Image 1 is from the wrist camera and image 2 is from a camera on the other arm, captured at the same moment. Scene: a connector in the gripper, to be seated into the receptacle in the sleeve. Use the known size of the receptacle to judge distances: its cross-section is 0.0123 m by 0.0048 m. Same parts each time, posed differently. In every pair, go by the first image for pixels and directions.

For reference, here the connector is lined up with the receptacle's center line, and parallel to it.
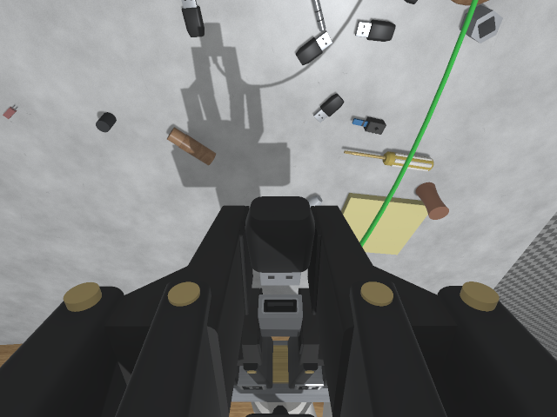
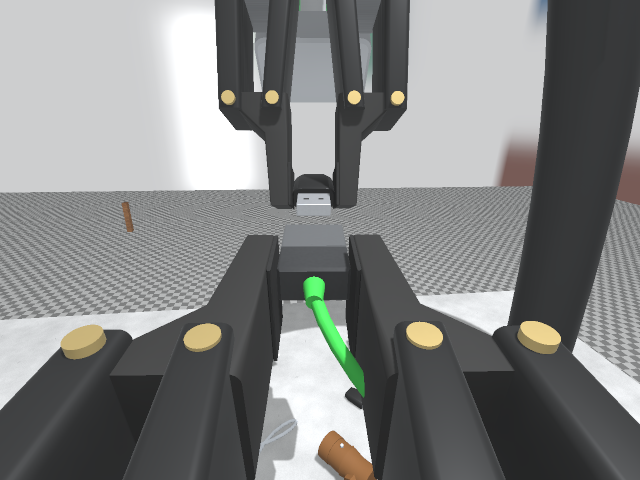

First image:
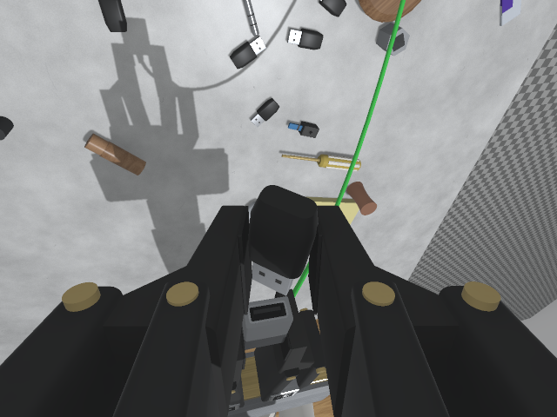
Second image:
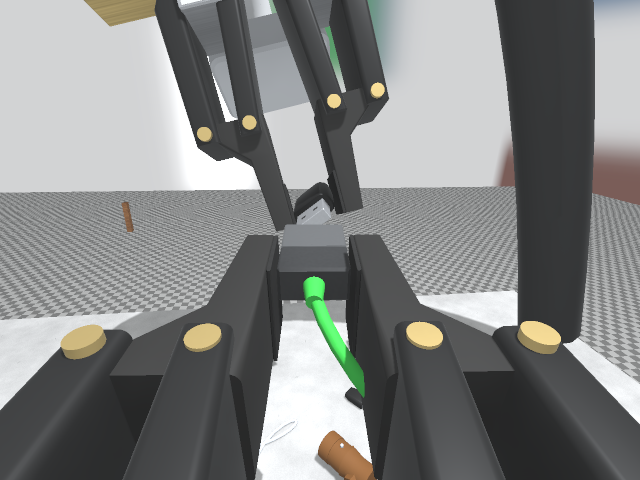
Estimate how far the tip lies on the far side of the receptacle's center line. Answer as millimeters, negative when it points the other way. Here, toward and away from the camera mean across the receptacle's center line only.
2.3
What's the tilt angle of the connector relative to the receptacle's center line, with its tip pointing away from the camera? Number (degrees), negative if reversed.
-3
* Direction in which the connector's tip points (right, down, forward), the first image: [-0.12, 0.70, 0.70]

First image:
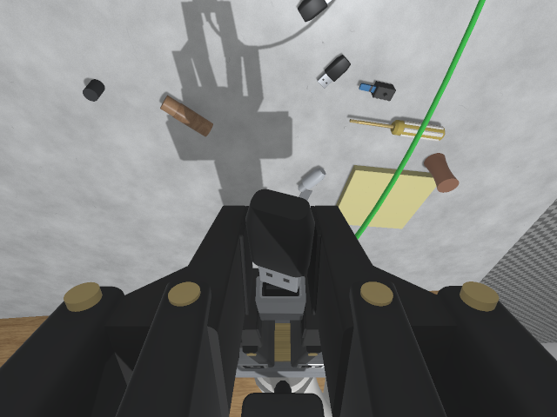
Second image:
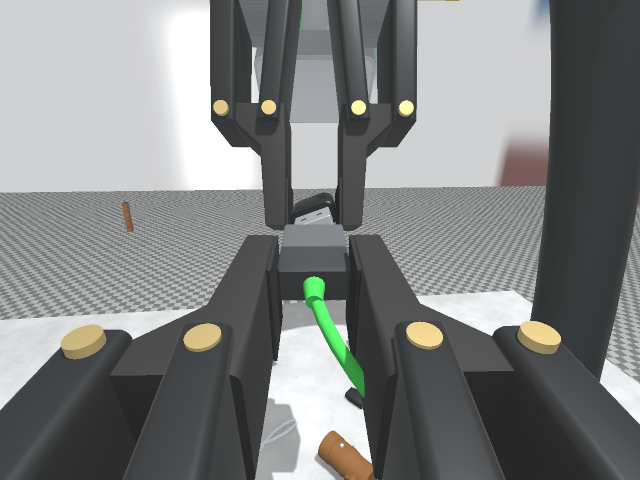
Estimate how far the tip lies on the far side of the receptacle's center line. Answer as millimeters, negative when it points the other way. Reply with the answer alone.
0.1
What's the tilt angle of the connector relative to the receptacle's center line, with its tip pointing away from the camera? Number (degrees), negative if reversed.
-8
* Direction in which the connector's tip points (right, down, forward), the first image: [0.01, 0.68, 0.74]

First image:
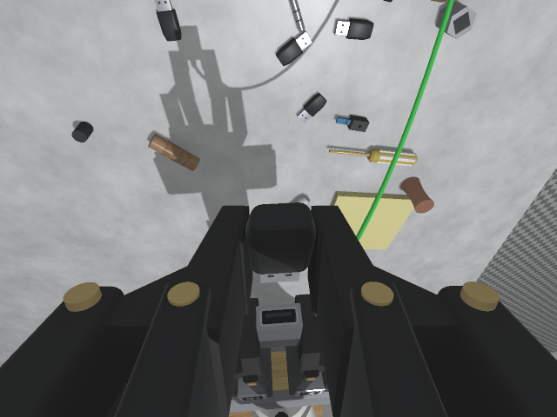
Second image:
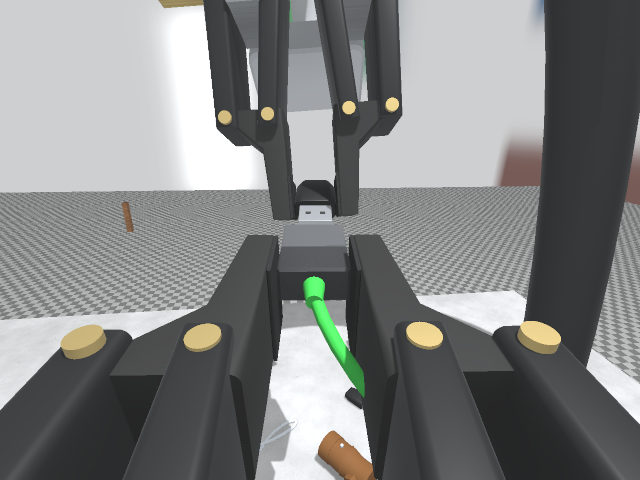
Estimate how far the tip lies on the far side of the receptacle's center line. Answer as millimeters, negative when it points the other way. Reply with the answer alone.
5.5
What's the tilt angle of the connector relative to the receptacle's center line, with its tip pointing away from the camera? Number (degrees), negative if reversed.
5
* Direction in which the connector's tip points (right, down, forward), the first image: [-0.01, 0.56, 0.83]

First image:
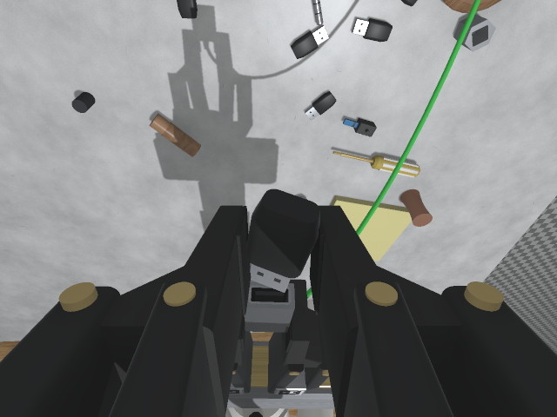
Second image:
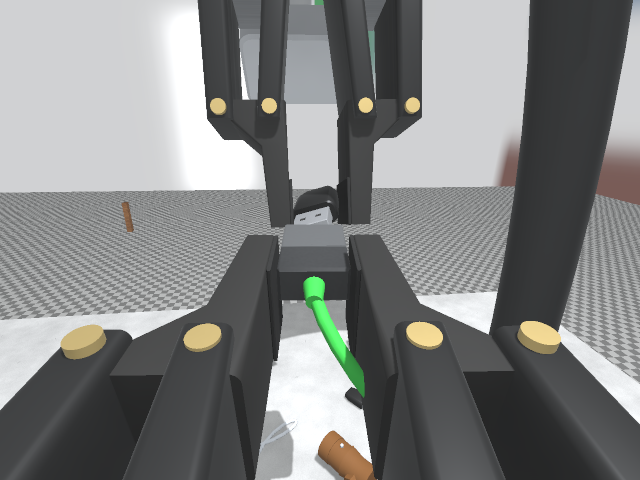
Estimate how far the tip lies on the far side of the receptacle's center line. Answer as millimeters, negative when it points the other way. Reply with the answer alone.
1.1
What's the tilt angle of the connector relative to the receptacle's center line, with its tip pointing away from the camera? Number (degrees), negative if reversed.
-2
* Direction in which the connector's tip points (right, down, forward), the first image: [-0.17, 0.66, 0.73]
